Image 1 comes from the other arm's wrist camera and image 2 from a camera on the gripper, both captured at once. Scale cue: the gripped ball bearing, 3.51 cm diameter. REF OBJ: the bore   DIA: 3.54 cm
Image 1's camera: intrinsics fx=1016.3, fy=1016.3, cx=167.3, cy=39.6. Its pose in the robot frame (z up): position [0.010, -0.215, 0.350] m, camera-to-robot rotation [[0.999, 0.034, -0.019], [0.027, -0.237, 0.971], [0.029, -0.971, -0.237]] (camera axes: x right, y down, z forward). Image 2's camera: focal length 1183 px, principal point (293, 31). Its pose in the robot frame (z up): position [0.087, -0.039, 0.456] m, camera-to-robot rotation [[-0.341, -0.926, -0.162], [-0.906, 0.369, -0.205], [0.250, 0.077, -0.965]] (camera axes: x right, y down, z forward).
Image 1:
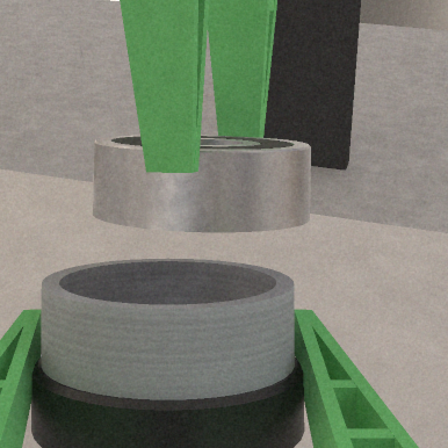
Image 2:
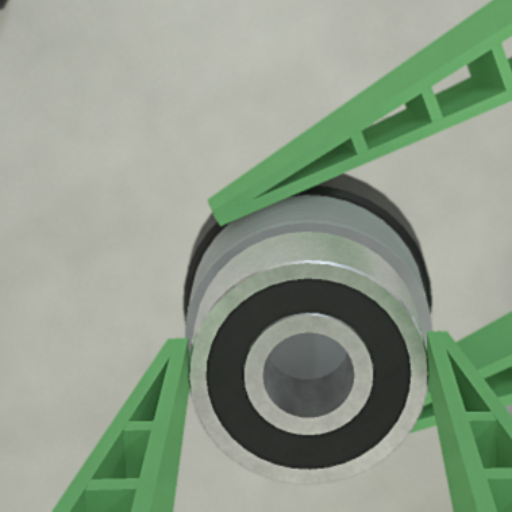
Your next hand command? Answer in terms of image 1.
Shift the gripped ball bearing 5 mm left and 1 mm farther from the camera. Then push it straight in.
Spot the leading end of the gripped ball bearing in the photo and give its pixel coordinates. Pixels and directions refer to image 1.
(200, 215)
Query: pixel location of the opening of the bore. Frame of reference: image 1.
(167, 280)
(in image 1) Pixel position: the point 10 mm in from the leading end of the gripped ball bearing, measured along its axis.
(202, 153)
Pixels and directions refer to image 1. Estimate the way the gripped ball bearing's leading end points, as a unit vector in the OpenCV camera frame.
[-0.02, 1.00, -0.03]
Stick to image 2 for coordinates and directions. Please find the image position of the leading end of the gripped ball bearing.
(307, 339)
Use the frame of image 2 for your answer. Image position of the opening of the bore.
(308, 340)
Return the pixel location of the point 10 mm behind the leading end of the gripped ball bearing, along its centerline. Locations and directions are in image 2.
(308, 369)
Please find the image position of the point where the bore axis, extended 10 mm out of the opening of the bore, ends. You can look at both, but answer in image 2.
(310, 369)
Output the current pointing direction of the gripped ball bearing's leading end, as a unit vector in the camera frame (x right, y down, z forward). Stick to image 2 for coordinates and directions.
[-0.01, -0.19, 0.98]
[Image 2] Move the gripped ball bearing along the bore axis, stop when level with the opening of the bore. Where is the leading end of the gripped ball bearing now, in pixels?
(306, 308)
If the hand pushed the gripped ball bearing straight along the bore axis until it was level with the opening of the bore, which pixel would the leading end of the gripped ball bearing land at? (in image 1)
(200, 282)
